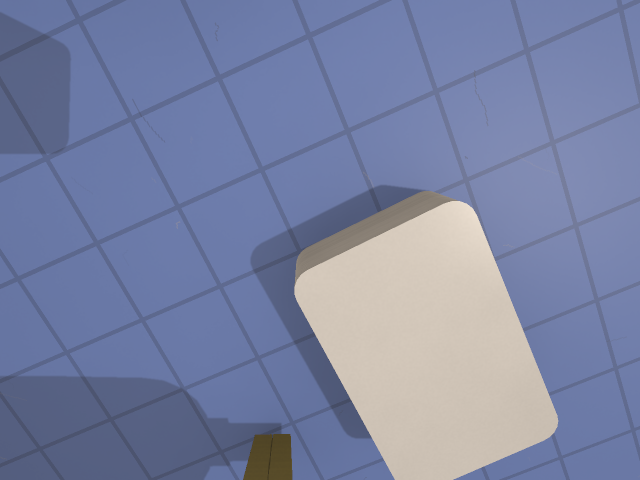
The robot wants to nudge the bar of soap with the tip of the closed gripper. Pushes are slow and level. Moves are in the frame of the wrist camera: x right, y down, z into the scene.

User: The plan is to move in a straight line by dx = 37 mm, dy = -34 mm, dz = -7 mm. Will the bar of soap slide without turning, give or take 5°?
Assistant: Yes
